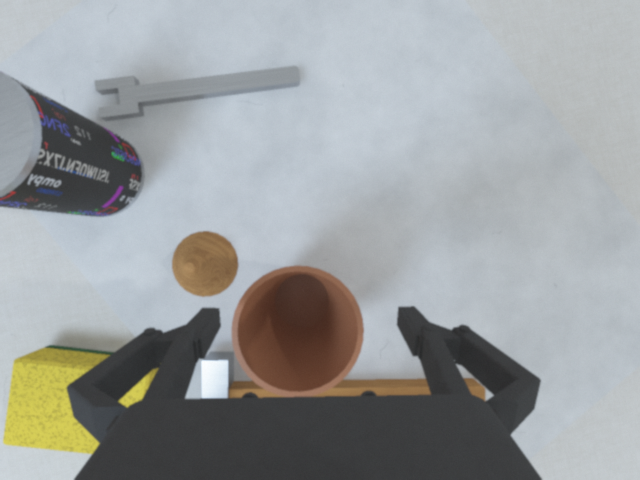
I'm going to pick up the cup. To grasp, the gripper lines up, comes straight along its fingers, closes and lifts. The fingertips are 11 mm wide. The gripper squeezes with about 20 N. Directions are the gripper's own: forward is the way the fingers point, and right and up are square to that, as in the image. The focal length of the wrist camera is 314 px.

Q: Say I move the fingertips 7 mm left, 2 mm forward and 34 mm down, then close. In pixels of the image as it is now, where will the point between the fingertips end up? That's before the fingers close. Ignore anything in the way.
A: (296, 369)

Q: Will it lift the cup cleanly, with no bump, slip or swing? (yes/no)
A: no

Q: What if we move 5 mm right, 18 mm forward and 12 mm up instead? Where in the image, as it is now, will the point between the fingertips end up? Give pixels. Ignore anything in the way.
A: (318, 282)

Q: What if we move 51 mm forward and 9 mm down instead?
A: (309, 291)

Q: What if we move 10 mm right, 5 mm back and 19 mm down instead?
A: (328, 352)

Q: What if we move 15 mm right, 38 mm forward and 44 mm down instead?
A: (332, 347)
